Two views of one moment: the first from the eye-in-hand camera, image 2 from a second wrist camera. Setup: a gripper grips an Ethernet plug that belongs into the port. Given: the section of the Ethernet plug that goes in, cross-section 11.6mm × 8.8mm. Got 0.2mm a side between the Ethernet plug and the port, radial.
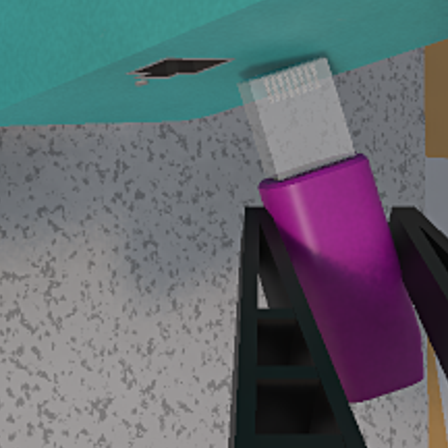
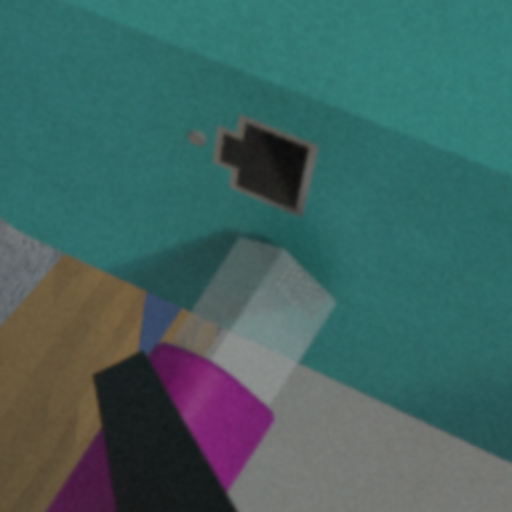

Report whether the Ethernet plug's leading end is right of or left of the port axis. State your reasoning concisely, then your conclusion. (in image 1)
Leading end at (280, 69), port at (181, 66)
Gap along the axis ≈ 1.6 mm
Pushed straight in, it lands at (278, 58)
Its miss has a component of 96.7 px right
Scale that way ≈ 7.18 px/mm
Offset = 96.7 / 7.18 = 13.5 mm
Answer: Right

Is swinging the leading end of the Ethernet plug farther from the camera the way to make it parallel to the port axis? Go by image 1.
Yes

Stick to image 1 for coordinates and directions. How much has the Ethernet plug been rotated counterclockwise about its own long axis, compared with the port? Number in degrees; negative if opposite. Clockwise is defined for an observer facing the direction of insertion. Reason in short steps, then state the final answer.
Across its leading end, its midline runs from (242, 81) to (318, 57)
Matched to the port, that would run from (255, 78) to (304, 60)
So it's rolled about 34° counterclockwise
Answer: 34

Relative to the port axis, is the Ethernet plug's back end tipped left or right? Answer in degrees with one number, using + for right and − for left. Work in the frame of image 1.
7

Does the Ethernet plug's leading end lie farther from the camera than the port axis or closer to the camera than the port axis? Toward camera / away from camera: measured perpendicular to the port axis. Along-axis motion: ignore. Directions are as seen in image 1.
Farther

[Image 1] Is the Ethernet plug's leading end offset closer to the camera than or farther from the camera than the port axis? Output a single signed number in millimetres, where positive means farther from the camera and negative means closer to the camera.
7.9
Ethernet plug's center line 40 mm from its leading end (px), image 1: (360, 330)
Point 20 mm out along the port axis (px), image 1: (205, 206)
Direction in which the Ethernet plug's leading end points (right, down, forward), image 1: [-0.31, -0.95, -0.06]
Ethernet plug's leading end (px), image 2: (289, 268)
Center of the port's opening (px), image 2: (271, 167)
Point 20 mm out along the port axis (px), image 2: (177, 312)
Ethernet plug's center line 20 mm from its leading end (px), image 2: (192, 415)
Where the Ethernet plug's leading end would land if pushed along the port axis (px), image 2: (296, 257)
